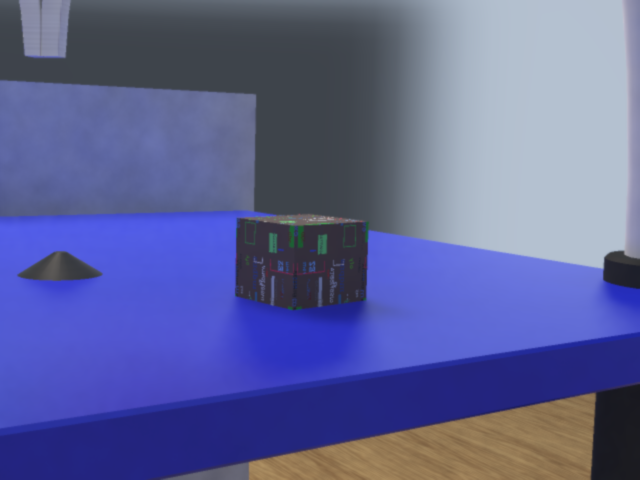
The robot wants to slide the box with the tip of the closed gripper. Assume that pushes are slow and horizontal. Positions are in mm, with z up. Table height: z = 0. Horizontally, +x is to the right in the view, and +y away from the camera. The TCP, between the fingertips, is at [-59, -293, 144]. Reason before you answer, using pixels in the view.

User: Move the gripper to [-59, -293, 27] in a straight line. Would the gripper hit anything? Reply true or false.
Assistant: Path of the gripper's tip: [45, 56] to [46, 262]
Height above the table: 144 mm to 27 mm
Nothing is in the way.
Answer: false
